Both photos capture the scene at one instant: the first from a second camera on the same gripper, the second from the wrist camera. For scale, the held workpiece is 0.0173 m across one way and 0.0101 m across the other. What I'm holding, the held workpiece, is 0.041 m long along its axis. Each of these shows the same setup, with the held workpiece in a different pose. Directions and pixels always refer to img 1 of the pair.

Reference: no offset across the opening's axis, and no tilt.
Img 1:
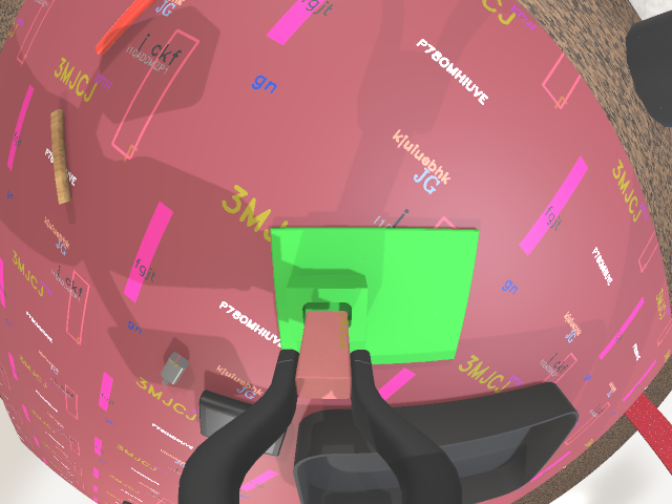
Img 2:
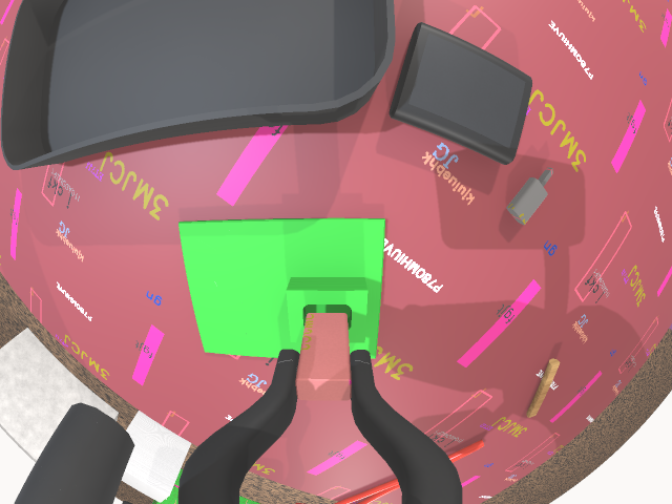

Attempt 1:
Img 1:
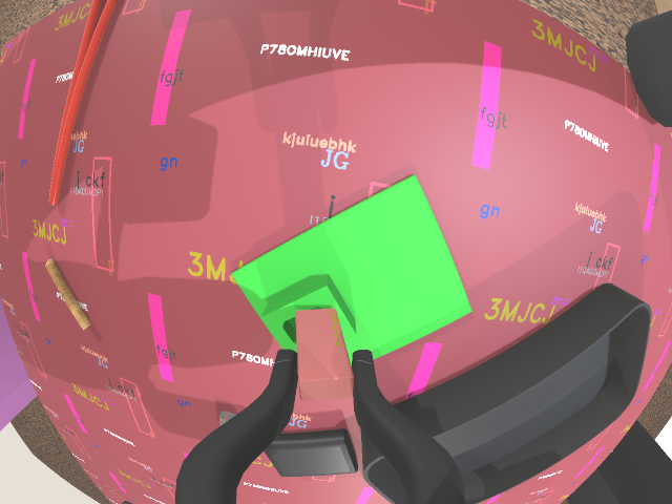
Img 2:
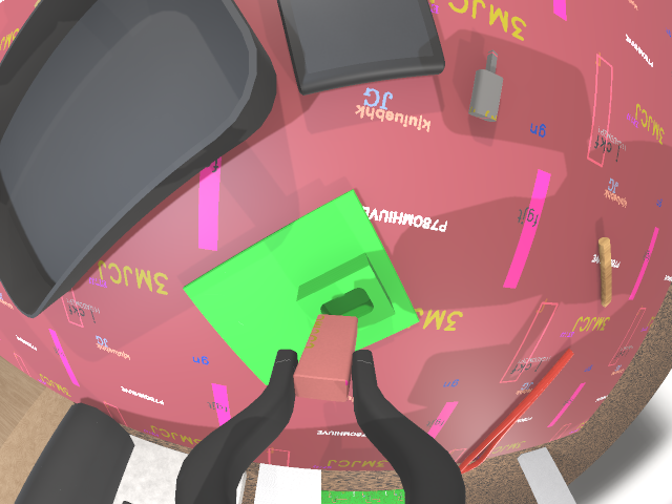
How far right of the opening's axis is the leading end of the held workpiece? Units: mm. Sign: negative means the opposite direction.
2.8
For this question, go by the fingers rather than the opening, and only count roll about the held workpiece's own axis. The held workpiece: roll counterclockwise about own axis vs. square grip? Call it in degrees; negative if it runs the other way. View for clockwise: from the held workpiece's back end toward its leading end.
0
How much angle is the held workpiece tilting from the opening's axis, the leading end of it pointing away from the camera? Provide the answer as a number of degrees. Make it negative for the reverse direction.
-3
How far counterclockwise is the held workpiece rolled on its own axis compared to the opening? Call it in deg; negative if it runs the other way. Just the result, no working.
-29
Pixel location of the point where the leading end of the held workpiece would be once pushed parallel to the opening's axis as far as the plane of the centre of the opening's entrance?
[316, 314]
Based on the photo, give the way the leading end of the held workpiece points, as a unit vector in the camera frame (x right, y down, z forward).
[-0.14, -0.35, 0.93]

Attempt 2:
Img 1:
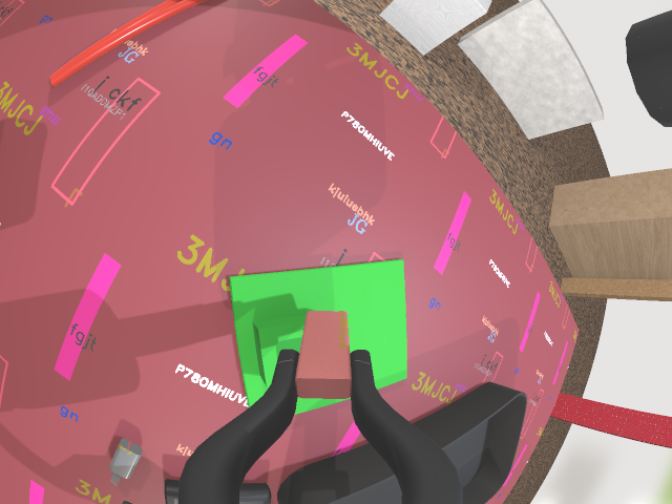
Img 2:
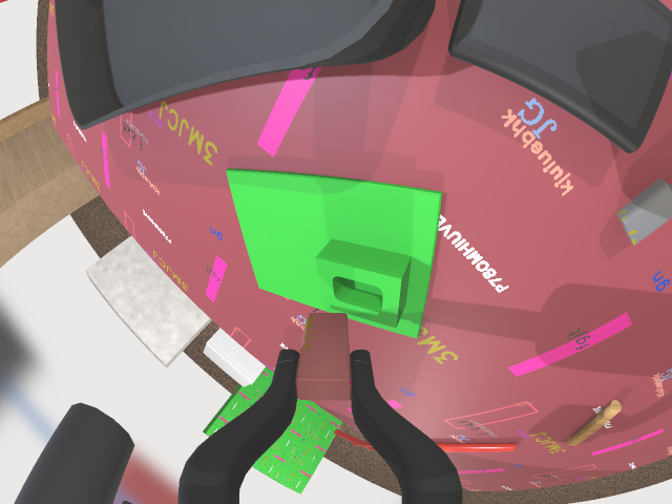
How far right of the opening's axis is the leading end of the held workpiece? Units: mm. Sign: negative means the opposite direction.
10.1
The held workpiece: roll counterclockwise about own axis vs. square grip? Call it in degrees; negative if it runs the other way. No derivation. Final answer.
0
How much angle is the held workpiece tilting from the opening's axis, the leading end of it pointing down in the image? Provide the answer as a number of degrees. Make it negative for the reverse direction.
-20
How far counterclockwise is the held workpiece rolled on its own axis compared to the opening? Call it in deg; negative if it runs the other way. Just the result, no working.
0
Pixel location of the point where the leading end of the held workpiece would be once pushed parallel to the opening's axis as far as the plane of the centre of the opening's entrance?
[320, 317]
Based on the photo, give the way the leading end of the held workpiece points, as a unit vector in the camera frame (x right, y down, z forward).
[0.00, -0.32, 0.95]
